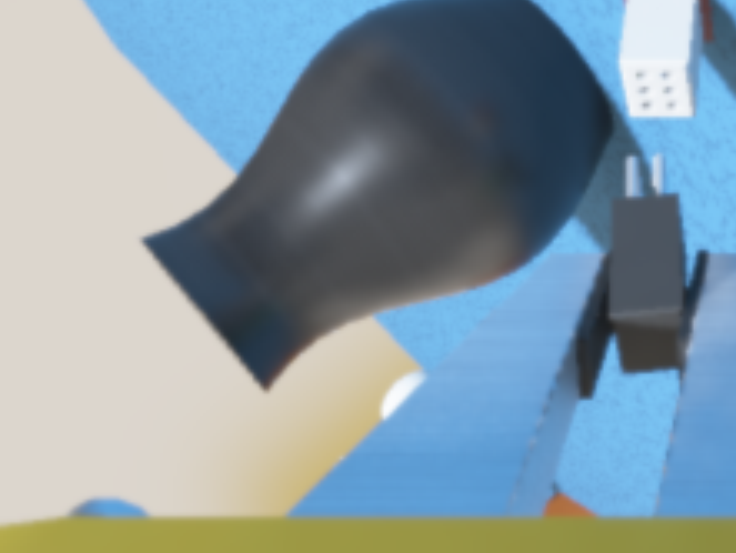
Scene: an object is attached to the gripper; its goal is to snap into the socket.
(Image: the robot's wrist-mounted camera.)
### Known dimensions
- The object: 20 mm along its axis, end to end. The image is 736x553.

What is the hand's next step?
Tilt the object's tail end 5 deg left and 11 deg to the far side, pivoting on its tip. Then push it straight in.
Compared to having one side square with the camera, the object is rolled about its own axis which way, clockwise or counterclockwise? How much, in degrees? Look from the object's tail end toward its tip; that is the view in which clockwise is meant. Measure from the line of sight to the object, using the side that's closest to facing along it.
5 deg counterclockwise
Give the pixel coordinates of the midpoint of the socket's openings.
(658, 91)
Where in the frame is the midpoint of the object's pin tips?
(649, 177)
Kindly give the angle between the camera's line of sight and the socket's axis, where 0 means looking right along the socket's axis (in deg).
53
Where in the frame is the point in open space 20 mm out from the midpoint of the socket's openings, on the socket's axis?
(639, 265)
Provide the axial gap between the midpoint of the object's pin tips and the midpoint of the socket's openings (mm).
10.4
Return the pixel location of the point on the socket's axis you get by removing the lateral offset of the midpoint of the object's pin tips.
(649, 177)
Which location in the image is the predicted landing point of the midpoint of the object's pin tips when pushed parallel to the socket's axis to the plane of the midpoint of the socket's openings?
(658, 90)
